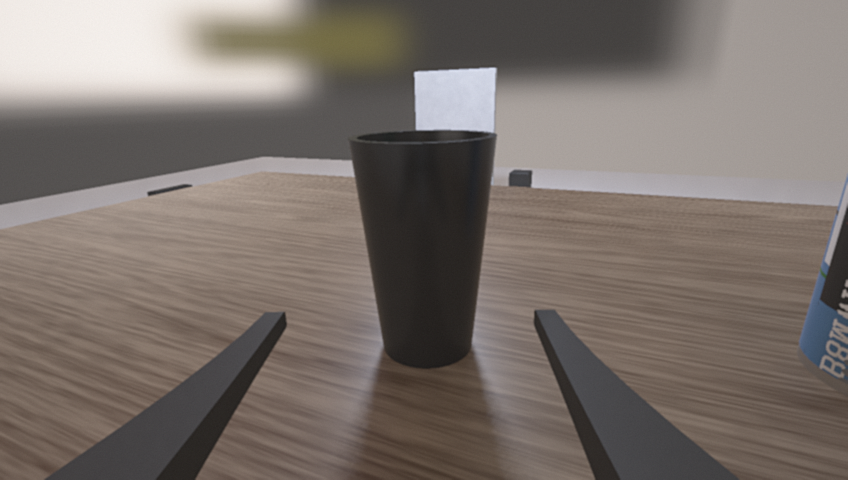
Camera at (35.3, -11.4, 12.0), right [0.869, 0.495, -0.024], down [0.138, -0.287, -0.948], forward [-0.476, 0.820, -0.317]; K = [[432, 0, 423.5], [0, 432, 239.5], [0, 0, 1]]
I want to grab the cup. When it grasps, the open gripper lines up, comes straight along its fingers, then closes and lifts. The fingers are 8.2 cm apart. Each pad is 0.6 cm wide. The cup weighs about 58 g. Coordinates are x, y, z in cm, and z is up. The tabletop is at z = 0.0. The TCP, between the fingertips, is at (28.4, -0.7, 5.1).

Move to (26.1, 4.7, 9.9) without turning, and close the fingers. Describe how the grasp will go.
It's held firmly, and lifts cleanly.

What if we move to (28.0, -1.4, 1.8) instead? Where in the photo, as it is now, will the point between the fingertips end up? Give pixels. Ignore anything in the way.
(392, 408)

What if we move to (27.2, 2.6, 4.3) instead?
(427, 292)

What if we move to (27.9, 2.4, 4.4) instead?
(438, 295)

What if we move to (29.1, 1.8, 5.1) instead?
(461, 292)

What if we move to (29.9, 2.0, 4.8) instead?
(482, 300)

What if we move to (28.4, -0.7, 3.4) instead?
(410, 361)

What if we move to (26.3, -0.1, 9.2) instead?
(360, 186)
